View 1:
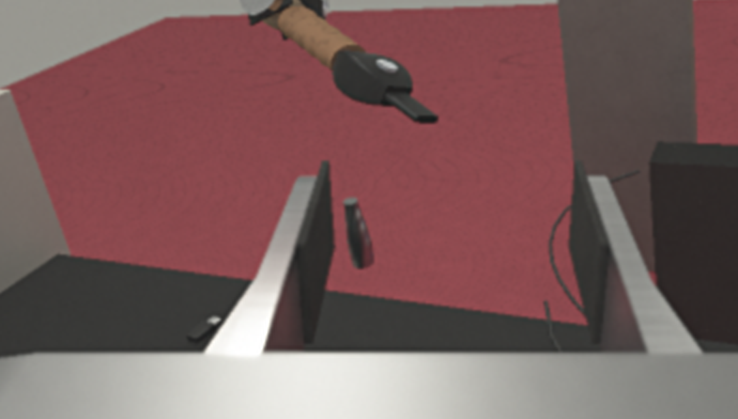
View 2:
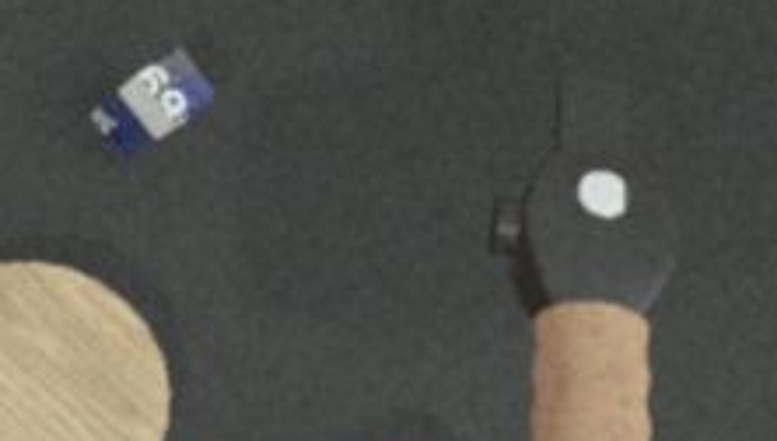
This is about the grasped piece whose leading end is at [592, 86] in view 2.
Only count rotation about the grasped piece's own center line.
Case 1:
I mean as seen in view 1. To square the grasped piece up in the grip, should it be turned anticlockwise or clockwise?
clockwise
